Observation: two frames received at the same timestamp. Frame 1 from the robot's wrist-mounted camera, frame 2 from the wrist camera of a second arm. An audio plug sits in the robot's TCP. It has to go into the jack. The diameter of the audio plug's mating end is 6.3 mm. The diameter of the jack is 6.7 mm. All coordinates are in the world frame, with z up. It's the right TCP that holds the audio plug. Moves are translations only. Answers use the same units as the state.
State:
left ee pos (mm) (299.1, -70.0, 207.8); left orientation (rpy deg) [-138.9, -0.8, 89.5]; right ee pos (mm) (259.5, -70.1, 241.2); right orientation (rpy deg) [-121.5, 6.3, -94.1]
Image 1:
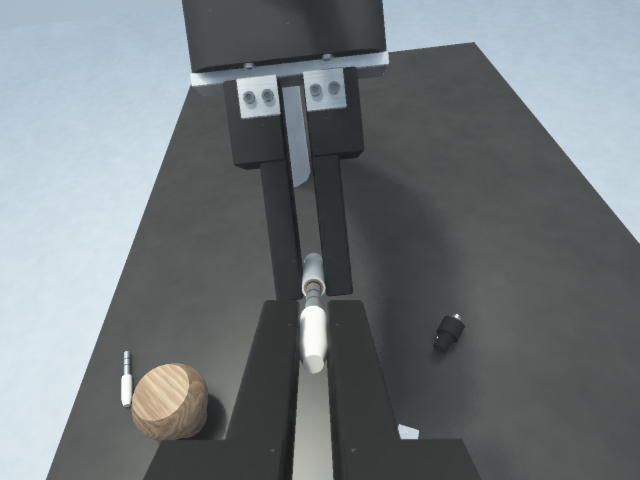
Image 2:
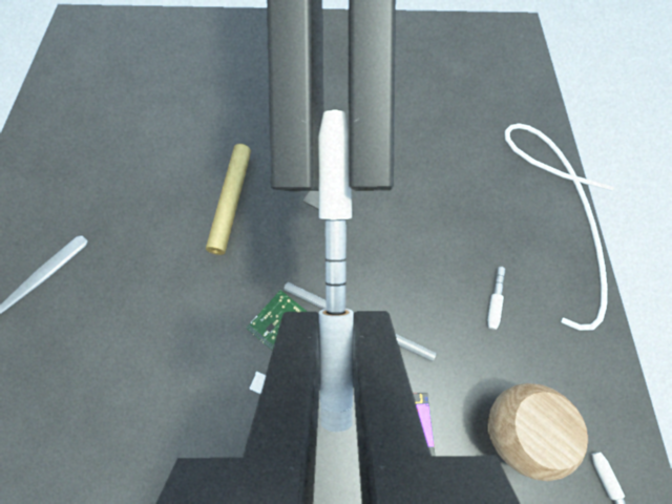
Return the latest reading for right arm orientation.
[-121.5, 6.3, -94.1]

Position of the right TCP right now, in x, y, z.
(259.5, -70.1, 241.2)
